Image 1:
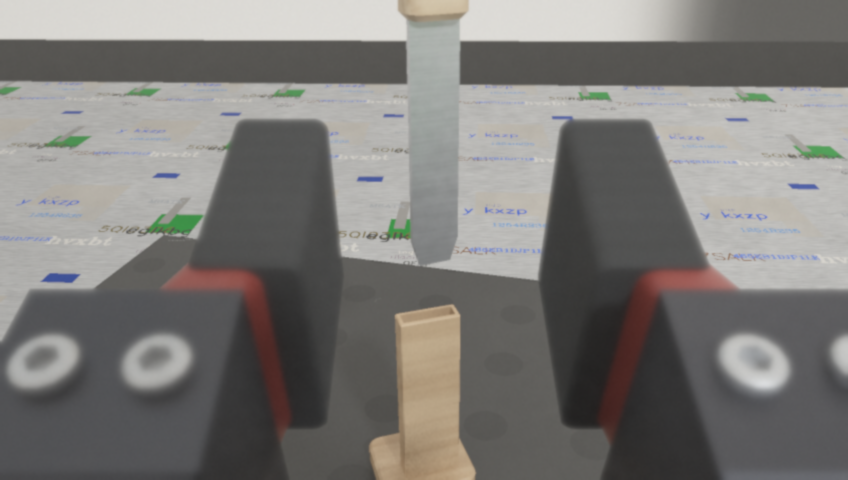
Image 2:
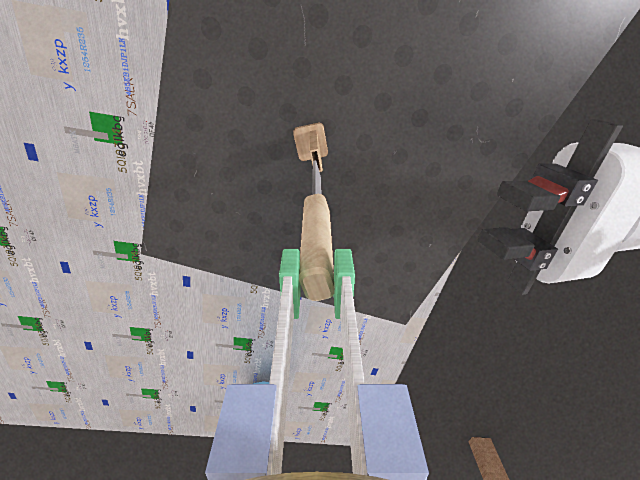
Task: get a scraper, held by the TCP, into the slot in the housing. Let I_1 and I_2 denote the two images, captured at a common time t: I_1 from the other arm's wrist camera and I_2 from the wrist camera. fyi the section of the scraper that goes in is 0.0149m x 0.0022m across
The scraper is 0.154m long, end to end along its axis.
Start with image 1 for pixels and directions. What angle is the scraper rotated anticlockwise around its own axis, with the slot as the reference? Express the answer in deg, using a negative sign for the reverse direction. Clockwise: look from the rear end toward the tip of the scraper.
5
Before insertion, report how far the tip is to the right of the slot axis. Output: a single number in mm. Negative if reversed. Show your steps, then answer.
Tip at [434, 262], slot at [427, 314]
Gap along the axis ≈ 19.4 mm
Pushed straight in, it lands at [434, 314]
Its miss has a component of 7.3 px to the right
Scale that way ≈ 3.06 px/mm
Offset = 7.3 / 3.06 = 2.4 mm
Answer: 2.4
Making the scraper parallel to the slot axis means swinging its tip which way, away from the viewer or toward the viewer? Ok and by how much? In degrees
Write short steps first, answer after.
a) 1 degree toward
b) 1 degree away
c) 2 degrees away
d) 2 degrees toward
If it were straight, the scraper would be seen about 61° from end-on
It's seen about 63° from end-on
Its rear end leans 63 - 61 = 2° away from the viewer, so its tip points toward the viewer
Answer: c
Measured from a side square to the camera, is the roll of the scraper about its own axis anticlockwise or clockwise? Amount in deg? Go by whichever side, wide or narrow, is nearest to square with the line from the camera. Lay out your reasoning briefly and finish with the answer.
Across its tip, its midline runs from [419, 265] to [449, 259]
Square to the camera, that would run from [418, 262] to [450, 262]
So it's rolled about 23° anticlockwise
Answer: anticlockwise, 23 degrees
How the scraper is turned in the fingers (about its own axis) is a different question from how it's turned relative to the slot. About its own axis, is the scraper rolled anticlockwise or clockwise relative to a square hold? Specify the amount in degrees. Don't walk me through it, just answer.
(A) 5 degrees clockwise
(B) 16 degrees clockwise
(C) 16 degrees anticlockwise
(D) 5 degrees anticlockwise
C
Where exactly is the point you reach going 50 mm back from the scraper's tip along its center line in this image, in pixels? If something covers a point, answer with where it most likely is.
[433, 106]
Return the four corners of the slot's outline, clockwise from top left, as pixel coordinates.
[399, 315], [450, 306], [455, 314], [403, 323]
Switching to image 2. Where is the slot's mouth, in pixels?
[316, 161]
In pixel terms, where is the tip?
[317, 166]
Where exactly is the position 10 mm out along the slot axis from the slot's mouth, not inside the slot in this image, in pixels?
[316, 165]
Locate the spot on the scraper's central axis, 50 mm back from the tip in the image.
[317, 190]
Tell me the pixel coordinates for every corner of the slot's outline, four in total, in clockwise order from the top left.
[311, 151], [317, 150], [320, 170], [315, 171]
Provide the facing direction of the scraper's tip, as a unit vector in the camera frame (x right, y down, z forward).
[0.00, -0.55, 0.84]
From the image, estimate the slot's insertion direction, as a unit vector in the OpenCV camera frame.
[-0.03, -0.55, 0.83]
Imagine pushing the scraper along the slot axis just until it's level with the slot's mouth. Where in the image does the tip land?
[316, 158]
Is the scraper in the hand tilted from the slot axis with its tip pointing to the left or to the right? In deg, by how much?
right, 1 degree
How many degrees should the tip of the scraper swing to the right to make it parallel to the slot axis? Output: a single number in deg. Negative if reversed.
-1
